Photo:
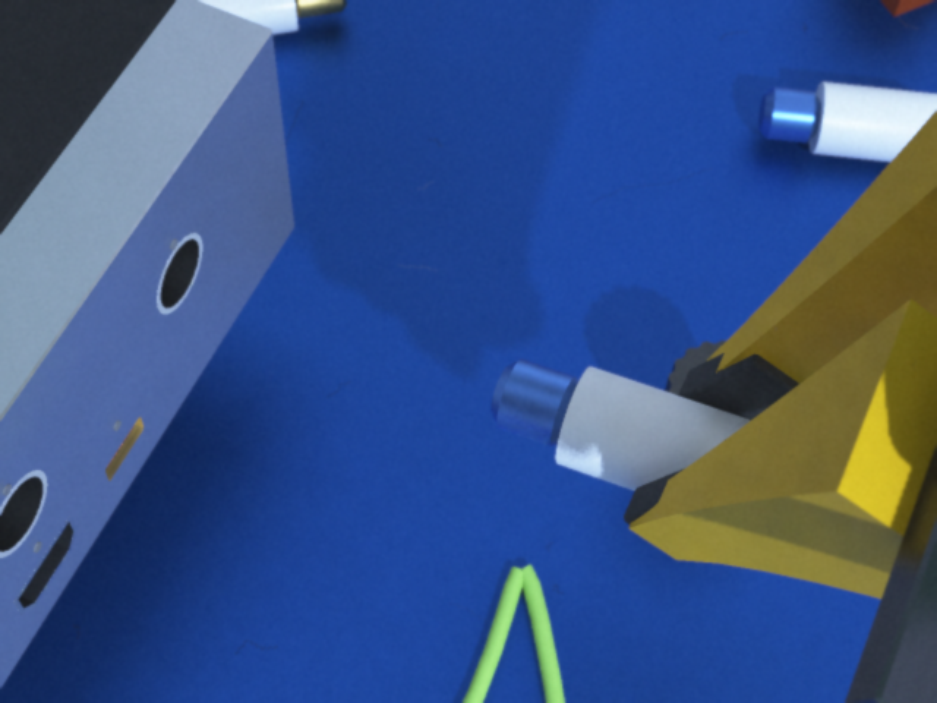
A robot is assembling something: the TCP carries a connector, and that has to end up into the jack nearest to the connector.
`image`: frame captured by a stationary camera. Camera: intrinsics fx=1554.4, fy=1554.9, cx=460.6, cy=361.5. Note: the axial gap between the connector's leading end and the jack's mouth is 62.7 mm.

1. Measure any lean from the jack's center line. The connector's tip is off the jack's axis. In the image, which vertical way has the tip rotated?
Down
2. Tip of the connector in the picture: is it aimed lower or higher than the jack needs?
lower
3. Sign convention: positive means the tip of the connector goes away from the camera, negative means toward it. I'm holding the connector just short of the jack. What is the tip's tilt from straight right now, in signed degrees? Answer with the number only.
3
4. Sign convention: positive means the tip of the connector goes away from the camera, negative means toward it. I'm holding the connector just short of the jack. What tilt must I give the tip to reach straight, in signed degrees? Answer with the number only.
-3
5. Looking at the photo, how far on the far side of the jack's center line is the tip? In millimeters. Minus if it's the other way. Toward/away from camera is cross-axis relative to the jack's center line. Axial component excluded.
3
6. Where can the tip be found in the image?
(500, 389)
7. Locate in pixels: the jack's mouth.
(180, 273)
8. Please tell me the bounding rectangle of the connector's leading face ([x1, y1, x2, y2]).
[490, 365, 510, 414]
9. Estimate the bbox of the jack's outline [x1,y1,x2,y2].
[160, 238, 199, 308]
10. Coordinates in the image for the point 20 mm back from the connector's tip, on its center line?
(606, 426)
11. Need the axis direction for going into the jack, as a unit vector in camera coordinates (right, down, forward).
[-0.91, -0.38, 0.19]
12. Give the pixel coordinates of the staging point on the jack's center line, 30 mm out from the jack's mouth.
(325, 335)
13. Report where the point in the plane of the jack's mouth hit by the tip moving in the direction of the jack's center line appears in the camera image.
(192, 259)
